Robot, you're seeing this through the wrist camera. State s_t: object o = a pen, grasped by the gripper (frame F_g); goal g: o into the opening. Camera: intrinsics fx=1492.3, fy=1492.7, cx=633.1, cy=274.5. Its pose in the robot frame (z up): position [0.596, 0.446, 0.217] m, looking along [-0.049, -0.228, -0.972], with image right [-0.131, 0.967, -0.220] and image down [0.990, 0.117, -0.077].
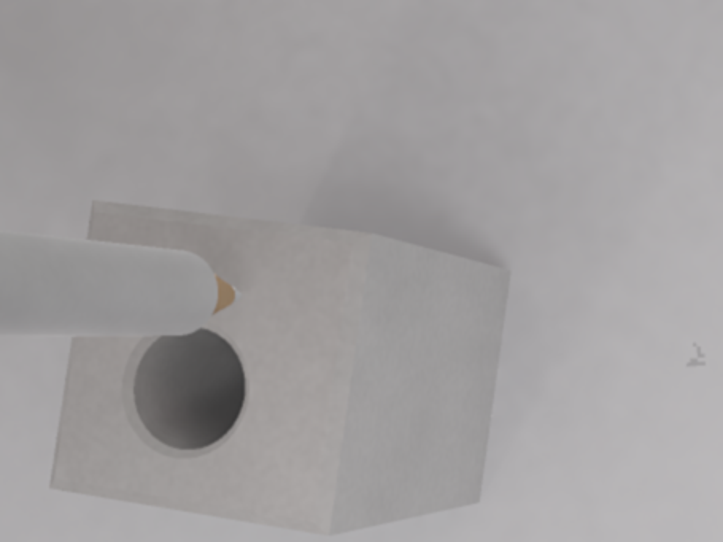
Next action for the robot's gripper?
Tilt the pen's back end 2° up in the image and 3° farther from the camera, pivoting on its leading end. Shift the pen 9.0 mm down in the image and 6.4 mm farther from the camera. Then push it straight in.

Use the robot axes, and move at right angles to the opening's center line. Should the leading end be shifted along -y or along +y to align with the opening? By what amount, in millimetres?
-y, 5.8 mm

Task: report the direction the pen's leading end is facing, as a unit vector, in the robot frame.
[-0.04, -0.06, -1.00]

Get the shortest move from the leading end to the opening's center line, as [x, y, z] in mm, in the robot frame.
[9.5, -5.8, 0.0]

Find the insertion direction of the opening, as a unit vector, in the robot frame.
[0.00, 0.00, -1.00]

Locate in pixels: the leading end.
[238, 295]

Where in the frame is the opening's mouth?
[184, 388]

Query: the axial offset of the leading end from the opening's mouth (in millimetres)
3.2 mm

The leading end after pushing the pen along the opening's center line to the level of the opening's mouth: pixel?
[254, 297]
